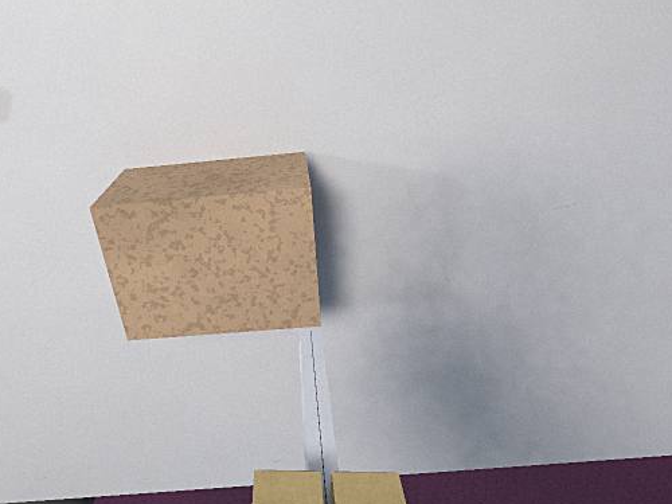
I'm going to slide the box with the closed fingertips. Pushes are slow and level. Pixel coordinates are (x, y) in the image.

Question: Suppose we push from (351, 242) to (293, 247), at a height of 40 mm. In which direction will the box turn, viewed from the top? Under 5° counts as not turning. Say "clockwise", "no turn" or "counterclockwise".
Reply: no turn
